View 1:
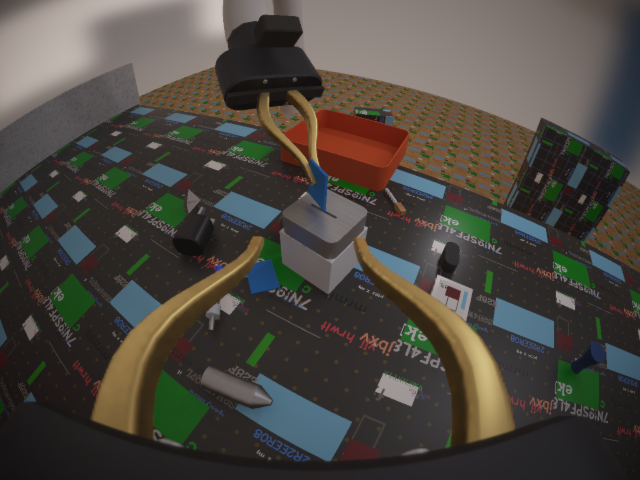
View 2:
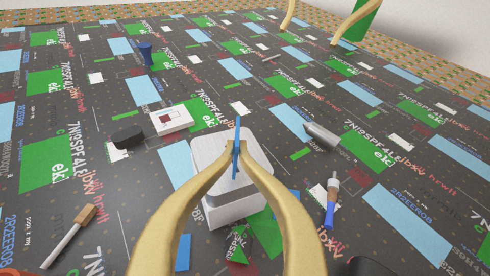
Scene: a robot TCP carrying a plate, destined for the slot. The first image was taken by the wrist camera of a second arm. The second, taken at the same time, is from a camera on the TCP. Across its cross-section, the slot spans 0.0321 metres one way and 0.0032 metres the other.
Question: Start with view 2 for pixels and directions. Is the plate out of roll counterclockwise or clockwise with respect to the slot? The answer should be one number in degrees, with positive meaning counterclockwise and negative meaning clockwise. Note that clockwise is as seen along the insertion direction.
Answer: -23
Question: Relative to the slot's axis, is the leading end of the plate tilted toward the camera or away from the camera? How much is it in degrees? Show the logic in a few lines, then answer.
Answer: Leading end at [234, 163]
30 mm back along its center line: [236, 140]
If it were straight, that would be at [236, 141]
The difference has a component of 0.6 px away from the camera
At about 1.0 px/mm, that's 0.6 / 1.0 = 0.6 mm
Its back end leans asin(0.6 / 30) = 1° that way, so its leading end points toward the camera
Answer: 1° toward
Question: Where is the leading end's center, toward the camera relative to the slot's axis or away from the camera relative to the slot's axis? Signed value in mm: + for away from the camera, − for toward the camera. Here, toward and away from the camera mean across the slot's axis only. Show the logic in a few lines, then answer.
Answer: View 2: leading end at [234, 163], slot at [231, 158]
View 1: leading end at [316, 201], slot at [323, 210]
Let g be the gap along the axis, d the offset away from view 2's camera, and s the offset to the right in view 2
s ≈ 2.5 mm
In view 2 it looks -4.7 mm out along the axis: 0.59 g + 0.8 d - 0.01 s = -4.7
In view 1 it looks 8.8 mm out along the axis: 0.76 g - 0.56 d - 0.31 s = 8.8
Solving: g = 5.4 mm, d = -9.8 mm
Answer: -9.8
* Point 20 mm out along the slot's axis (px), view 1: [324, 194]
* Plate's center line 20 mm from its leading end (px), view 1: [317, 185]
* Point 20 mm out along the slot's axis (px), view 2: [233, 144]
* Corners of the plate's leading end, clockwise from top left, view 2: [233, 149], [236, 150], [235, 179], [231, 179]
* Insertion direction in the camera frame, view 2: [-0.10, 0.67, 0.73]
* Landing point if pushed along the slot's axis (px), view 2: [233, 167]
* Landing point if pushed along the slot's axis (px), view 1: [316, 205]
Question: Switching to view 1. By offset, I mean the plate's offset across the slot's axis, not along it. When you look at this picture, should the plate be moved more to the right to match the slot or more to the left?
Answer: right
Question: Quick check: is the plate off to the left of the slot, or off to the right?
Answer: It's off to the left.
